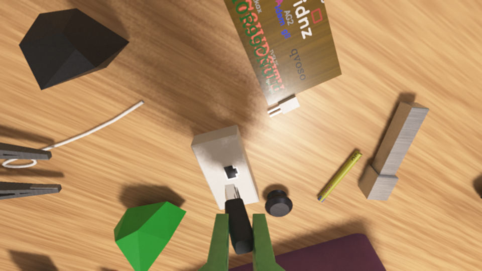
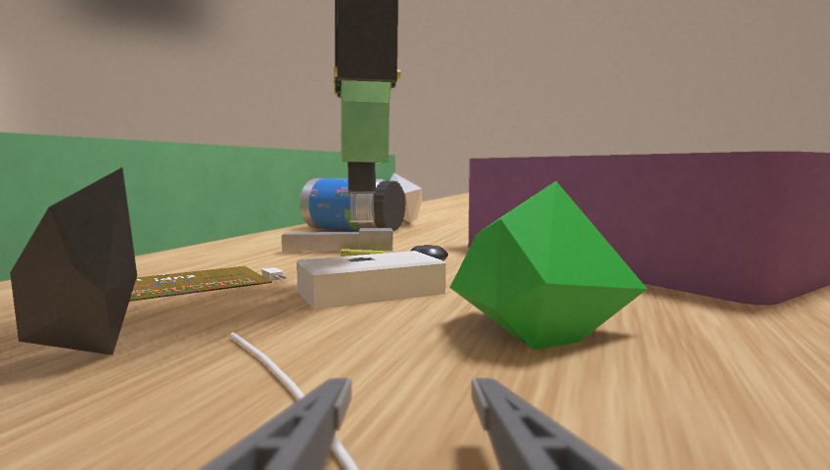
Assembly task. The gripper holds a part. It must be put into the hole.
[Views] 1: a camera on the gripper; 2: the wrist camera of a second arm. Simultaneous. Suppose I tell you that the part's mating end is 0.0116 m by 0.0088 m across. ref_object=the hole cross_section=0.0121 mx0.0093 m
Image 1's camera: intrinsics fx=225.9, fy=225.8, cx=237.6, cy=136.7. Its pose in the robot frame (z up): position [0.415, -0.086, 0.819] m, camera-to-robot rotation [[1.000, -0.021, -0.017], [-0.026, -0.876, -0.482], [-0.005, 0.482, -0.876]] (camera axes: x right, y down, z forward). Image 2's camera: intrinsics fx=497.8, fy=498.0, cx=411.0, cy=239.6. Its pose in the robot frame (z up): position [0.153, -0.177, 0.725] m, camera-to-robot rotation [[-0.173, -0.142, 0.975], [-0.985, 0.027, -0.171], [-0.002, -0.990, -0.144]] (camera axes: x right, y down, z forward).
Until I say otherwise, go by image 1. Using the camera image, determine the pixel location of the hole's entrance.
[230, 172]
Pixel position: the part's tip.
[229, 190]
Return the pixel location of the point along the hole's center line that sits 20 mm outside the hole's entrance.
[229, 189]
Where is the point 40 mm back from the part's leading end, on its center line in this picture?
[242, 239]
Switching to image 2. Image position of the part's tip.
[362, 221]
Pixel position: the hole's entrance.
[361, 259]
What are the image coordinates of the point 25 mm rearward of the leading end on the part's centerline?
[361, 172]
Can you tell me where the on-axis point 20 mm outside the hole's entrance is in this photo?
[360, 220]
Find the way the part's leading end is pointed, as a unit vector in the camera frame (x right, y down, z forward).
[0.02, 1.00, -0.07]
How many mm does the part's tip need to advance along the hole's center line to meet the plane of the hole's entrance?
20 mm
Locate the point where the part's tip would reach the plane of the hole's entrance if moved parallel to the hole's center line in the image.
[363, 259]
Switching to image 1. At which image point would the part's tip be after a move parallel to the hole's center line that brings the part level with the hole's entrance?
[230, 173]
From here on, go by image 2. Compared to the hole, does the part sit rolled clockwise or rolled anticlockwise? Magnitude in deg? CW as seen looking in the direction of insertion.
clockwise, 16°
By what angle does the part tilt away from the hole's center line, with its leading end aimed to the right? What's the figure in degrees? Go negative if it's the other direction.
0
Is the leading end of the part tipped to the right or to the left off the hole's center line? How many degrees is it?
0°
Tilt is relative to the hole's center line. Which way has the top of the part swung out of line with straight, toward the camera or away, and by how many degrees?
Away from the camera, 13°
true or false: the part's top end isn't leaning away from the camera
false
